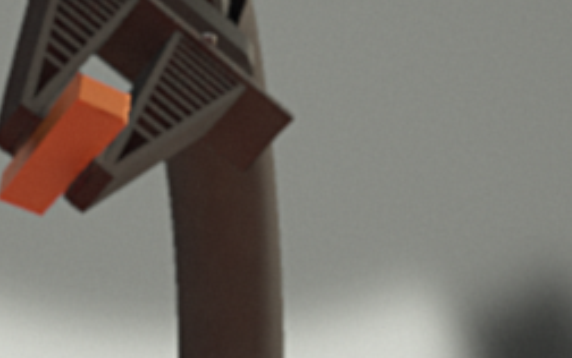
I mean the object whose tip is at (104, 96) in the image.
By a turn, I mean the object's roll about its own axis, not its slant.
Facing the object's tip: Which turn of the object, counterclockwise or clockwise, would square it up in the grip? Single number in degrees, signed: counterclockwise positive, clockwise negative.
-21

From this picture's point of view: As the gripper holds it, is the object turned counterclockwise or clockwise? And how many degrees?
21 degrees counterclockwise
